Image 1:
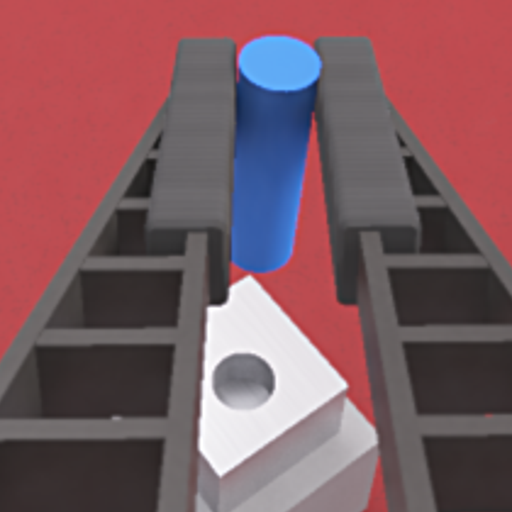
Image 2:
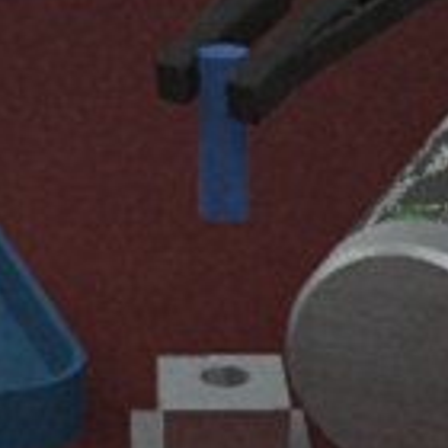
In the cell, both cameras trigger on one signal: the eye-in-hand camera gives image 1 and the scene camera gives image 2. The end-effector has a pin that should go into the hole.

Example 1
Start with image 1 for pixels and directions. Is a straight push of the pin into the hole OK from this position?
No. Move the pin 1.0 mm to the left. Then guide it straight in.
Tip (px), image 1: (258,244)
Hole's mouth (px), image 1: (243,380)
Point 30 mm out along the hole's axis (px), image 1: (250,269)
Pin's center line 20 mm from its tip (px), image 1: (269,149)
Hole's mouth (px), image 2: (225,376)
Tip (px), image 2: (224,213)
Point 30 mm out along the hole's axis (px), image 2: (226,243)
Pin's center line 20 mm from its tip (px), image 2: (223,122)
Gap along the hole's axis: 36.5 mm
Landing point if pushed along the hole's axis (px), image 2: (222,374)
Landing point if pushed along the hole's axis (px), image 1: (248,383)

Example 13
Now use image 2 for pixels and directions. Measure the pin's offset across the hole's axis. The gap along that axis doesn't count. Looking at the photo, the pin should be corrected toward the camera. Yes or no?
Yes
